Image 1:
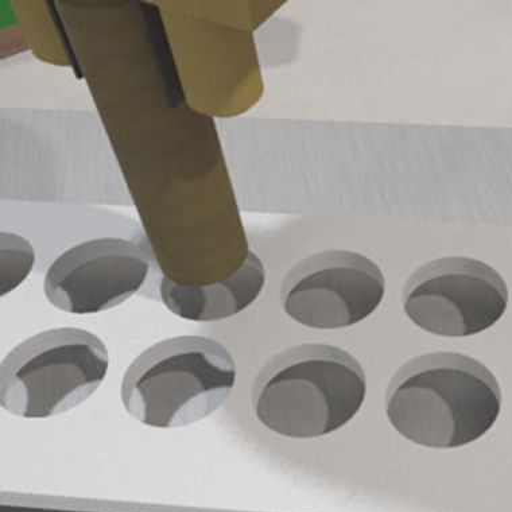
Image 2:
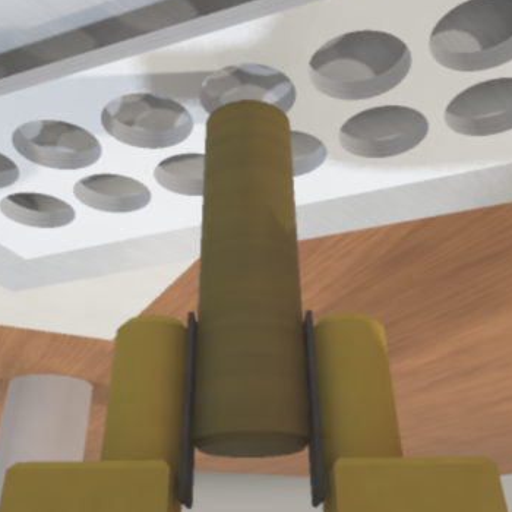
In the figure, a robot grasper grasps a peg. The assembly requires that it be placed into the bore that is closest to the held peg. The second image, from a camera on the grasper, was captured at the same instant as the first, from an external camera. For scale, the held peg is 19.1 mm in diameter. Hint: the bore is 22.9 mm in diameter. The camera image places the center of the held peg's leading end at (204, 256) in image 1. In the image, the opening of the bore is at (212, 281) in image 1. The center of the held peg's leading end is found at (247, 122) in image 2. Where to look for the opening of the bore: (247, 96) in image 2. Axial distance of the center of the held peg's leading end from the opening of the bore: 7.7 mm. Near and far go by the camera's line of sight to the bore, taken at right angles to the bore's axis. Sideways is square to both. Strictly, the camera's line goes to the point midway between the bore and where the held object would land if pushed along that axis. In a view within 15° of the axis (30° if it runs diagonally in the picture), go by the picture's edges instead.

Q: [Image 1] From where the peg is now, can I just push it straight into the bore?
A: Yes. It's lined up and straight, so guide it straight in.
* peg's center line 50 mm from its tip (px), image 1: (137, 53)
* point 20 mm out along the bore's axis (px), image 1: (190, 215)
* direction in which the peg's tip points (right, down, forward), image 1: [0.03, 0.63, 0.77]
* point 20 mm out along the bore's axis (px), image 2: (248, 168)
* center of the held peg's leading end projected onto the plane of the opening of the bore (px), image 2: (247, 96)
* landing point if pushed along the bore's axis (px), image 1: (212, 281)
